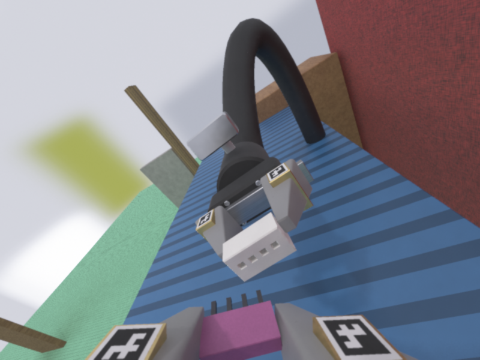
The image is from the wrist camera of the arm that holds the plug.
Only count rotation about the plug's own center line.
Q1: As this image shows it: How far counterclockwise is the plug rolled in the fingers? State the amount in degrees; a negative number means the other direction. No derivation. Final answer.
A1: 10
